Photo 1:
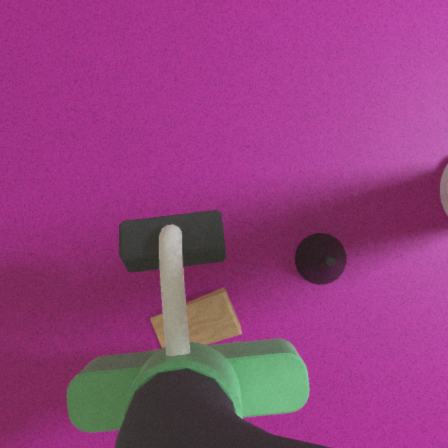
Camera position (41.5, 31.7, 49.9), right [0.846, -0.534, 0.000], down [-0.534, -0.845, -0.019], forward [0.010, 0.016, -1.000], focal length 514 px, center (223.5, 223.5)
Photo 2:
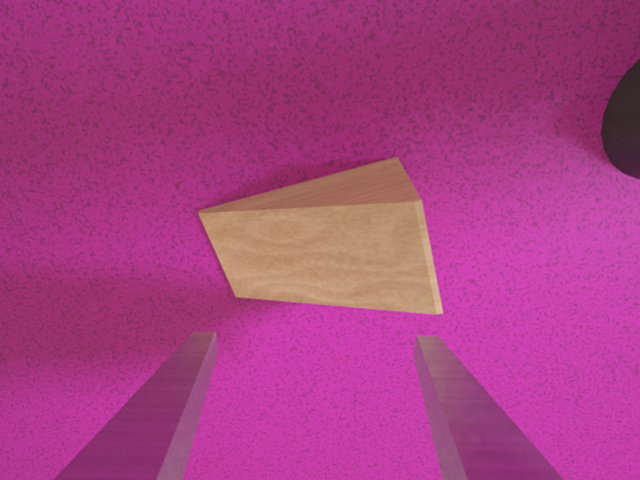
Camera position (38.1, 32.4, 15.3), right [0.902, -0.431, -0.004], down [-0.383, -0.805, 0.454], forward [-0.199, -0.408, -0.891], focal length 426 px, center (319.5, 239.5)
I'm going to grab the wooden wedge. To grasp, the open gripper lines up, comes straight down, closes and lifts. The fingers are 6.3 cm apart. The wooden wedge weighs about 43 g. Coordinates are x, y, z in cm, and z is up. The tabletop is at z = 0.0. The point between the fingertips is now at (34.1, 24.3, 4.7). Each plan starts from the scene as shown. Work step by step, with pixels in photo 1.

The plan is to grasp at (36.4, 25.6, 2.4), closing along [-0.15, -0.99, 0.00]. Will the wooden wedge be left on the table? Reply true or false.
Open fingertips: (198, 286) and (226, 349)
Their height above the table: 2.4 cm
Way in: clear.
The fingers overlap it by 1.1 cm from their tips.
Width at the pads: 3.9 cm
Once gripped, the pads press on it head-on.
Weight: about 43 g
Center of mass: (205, 319), 0.8 cm horizontally from the middle of where it's gripped
The pads can hold that.
Answer: false

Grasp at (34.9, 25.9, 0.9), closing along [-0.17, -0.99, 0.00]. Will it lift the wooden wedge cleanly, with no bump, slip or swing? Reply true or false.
Open fingertips: (185, 291) and (211, 352)
Their height above the table: 0.9 cm
Way in: clear.
The fingers overlap it by 1.9 cm from their tips.
Width at the pads: 3.9 cm
Once gripped, the pads press on it head-on.
Weight: about 43 g
Center of mass: (205, 319), 0.8 cm horizontally from the middle of where it's gripped
The pads can hold that.
Answer: true

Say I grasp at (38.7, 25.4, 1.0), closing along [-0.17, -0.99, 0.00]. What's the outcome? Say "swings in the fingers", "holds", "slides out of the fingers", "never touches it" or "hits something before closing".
Open fingertips: (221, 274) and (247, 336)
Their height above the table: 1.0 cm
Way in: clear.
The fingers overlap it by 3.3 cm from their tips.
Width at the pads: 3.9 cm
Once gripped, the pads press on it head-on.
Weight: about 43 g
Center of mass: (205, 319), 2.7 cm horizontally from the middle of where it's gripped
The pads can hold that.
Answer: holds

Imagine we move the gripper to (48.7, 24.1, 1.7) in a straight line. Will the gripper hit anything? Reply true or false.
Path of the gripper's tip: (197, 350) to (332, 260)
Height above the table: 4.7 cm to 1.7 cm
After 5.7 cm, a finger hits the wooden wedge at (215, 314).
Answer: true
